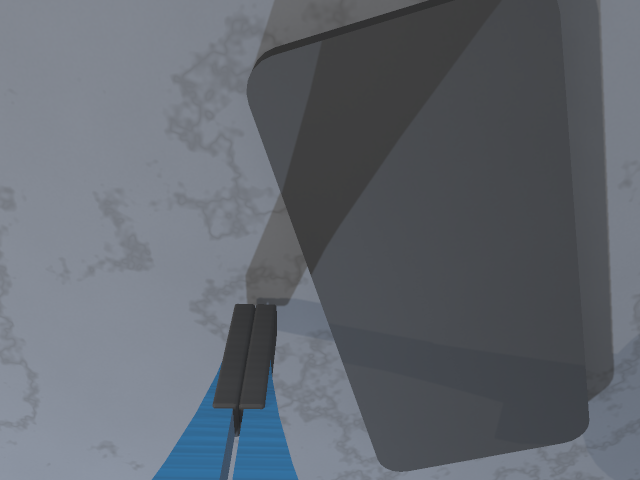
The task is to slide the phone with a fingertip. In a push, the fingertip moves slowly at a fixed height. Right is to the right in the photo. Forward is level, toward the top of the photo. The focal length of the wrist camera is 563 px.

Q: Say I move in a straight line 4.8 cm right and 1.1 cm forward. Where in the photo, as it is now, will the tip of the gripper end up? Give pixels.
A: (430, 287)

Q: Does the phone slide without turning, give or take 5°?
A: Yes
